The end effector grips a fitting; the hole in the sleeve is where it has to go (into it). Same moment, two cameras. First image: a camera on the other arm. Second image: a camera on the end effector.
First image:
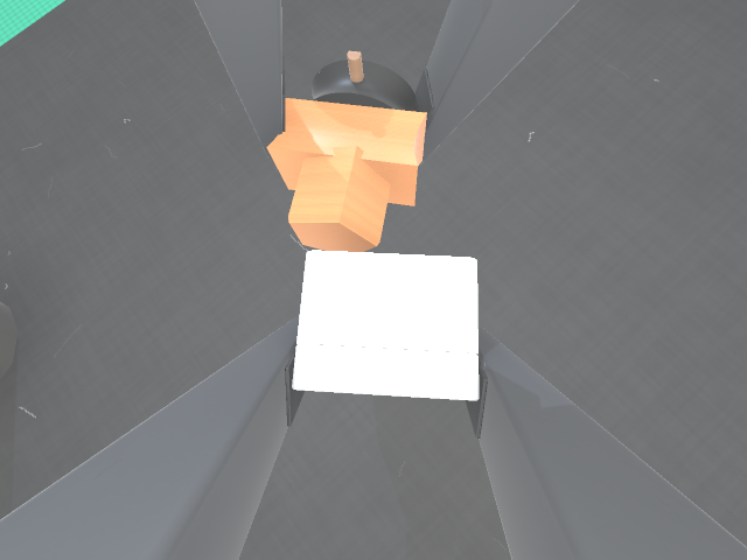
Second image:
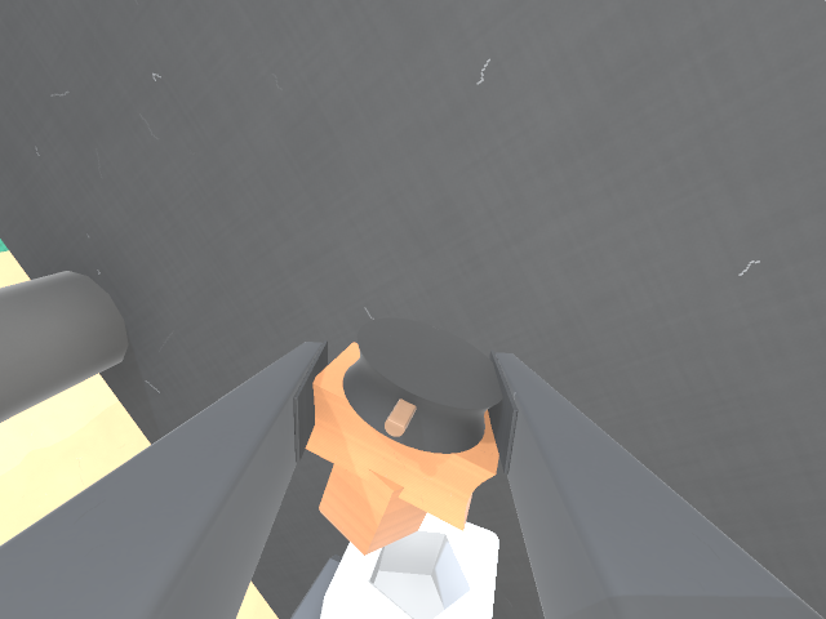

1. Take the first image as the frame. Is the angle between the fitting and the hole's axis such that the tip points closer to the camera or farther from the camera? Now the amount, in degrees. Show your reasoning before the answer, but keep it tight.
Tip at [331, 239]
50 mm back along its center line: [362, 106]
If it were straight, that would be at [344, 101]
The difference has a component of 2.2 px farther from the camera
At about 2.05 px/mm, that's 2.2 / 2.05 = 1.1 mm
Its rear end leans asin(1.1 / 50) = 1° that way, so its tip points closer to the camera
Answer: 1° closer
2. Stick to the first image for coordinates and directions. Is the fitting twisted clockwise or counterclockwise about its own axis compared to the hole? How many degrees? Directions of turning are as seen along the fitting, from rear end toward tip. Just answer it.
2° clockwise
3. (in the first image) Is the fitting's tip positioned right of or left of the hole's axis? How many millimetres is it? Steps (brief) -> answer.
Tip at [331, 239], hole at [390, 276]
Gap along the axis ≈ 11.3 mm
Pushed straight in, it lands at [328, 275]
Its miss has a component of 61.5 px left
Scale that way ≈ 3.41 px/mm
Offset = 61.5 / 3.41 = 18.0 mm
Answer: 18.0 mm left
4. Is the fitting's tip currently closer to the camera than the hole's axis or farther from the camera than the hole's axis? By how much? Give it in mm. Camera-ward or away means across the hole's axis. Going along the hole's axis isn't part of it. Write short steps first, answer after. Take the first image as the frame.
The first image: tip at [331, 239], hole at [390, 276]
The second image: tip at [369, 509], hole at [420, 566]
Let g be the gap along the axis, d the offset away from the first image's camera, and s the offset to the right in the first image
s ≈ -18.1 mm
In the first image it looks 10.4 mm out along the axis: 0.96 g - 0.27 d - 0.02 s = 10.4
In the second image it looks 7.8 mm out along the axis: 0.59 g + 0.8 d + 0.1 s = 7.8
Solving: g = 11.5 mm, d = 3.6 mm
Answer: 3.6 mm farther
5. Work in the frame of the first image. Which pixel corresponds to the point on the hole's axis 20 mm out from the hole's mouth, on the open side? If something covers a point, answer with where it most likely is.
[393, 213]
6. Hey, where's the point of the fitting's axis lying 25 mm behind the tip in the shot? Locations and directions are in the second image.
[396, 443]
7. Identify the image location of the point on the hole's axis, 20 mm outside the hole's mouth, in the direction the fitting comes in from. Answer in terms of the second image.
[436, 517]
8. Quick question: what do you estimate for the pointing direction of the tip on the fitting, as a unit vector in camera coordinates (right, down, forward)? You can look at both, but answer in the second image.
[-0.32, 0.86, 0.40]
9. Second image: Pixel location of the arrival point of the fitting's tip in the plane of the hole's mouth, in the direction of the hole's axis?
[363, 536]
